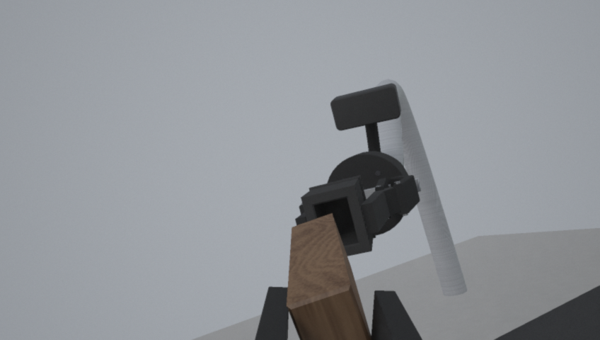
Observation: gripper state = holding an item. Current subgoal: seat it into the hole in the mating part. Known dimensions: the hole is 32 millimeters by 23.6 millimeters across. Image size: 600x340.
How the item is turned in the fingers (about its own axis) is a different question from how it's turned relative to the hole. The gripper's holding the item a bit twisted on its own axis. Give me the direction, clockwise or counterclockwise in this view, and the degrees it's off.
Counterclockwise, 21.8°
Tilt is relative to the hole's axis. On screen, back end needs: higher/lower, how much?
Higher, 5.4°
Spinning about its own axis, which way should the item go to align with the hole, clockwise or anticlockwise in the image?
It should go clockwise.
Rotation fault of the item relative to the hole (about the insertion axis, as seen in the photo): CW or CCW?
CCW
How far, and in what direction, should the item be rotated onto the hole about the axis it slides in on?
4.3 degrees clockwise
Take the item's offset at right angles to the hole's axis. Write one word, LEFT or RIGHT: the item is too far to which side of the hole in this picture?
LEFT
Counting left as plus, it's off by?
1.4 mm
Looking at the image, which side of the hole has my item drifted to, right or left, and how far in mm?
Left, 1.4 mm
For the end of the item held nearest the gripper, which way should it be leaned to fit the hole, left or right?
left
